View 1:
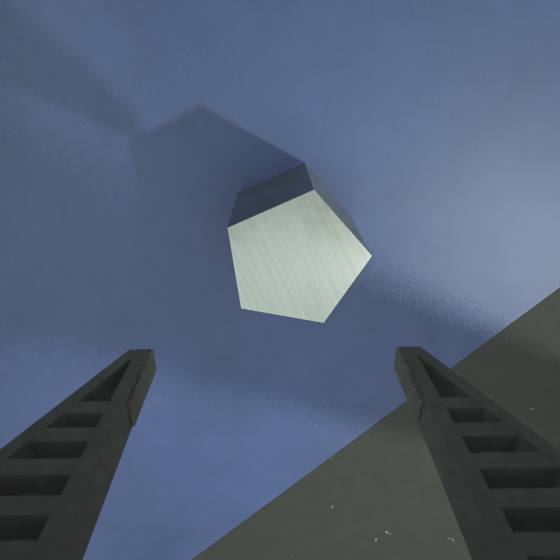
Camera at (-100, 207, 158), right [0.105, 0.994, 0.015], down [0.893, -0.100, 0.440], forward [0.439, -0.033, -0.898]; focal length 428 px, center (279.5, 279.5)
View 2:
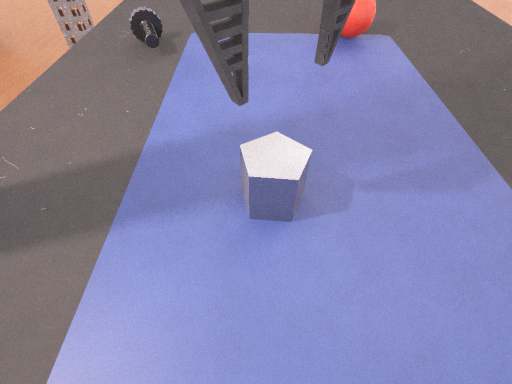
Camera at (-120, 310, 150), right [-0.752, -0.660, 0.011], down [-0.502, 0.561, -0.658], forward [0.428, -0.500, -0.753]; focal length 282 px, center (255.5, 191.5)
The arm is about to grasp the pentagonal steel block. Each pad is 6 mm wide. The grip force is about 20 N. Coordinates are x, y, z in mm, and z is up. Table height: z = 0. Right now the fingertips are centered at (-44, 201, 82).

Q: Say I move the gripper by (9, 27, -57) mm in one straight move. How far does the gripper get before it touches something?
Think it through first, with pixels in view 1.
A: Path of the gripper's tip: (275, 358) to (354, 273)
Height above the table: 82 mm to 25 mm
After 49 mm, a finger hits the pentagonal steel block at (257, 295).
Answer: About 49 mm

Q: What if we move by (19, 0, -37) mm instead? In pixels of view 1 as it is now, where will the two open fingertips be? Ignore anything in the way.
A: (198, 338) and (364, 336)
